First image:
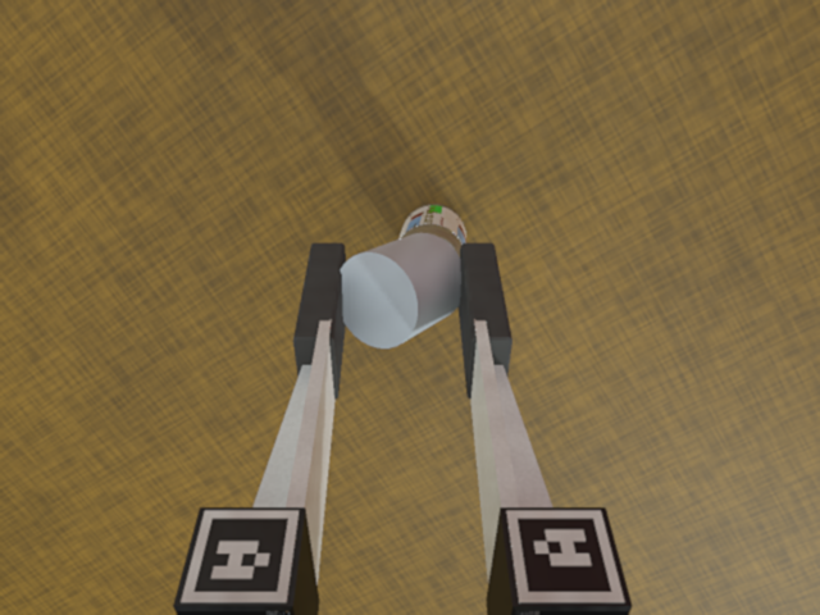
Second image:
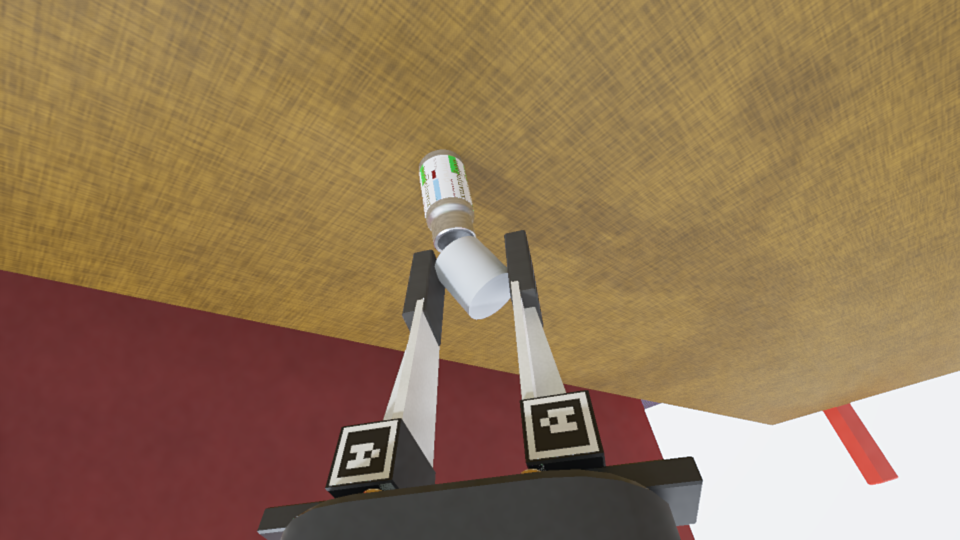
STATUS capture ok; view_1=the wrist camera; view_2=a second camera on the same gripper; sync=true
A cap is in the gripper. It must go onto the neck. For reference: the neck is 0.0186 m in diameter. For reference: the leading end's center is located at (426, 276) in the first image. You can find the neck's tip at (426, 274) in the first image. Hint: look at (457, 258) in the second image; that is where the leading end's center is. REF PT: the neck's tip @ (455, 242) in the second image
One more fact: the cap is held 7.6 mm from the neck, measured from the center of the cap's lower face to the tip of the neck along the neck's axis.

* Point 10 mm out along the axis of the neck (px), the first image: (424, 285)
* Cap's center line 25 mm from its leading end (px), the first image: (375, 301)
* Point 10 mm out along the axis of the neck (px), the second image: (458, 260)
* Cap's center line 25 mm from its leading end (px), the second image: (493, 296)
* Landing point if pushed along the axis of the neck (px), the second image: (455, 244)
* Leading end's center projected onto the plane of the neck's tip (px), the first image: (428, 268)

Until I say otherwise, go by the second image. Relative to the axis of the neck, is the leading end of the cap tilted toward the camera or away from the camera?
Away

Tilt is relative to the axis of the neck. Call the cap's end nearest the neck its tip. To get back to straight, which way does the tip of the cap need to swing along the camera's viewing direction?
Toward the camera

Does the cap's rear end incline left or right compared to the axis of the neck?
Right

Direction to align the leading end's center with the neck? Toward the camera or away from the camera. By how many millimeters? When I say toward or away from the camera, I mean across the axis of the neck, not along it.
Toward, 2.0 mm

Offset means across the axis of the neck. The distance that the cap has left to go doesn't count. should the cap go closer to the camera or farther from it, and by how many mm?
closer to the camera, 2.0 mm
